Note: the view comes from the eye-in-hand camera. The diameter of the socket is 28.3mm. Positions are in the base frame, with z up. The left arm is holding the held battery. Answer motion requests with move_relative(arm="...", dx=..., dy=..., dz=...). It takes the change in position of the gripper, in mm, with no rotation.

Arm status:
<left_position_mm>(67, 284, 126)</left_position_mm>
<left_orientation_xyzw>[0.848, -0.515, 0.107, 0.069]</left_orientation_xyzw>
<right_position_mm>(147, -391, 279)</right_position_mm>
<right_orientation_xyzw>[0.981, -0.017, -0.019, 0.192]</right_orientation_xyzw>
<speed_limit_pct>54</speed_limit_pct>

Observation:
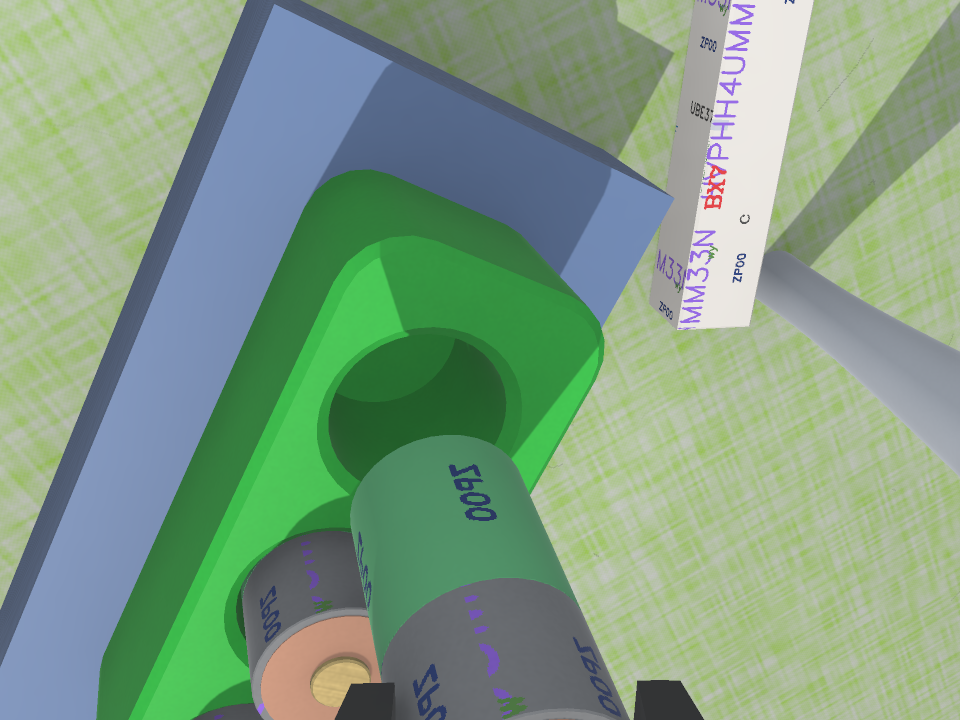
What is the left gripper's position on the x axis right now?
67

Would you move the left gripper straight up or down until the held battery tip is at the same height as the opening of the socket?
move_relative(arm="left", dx=0, dy=0, dz=-12)
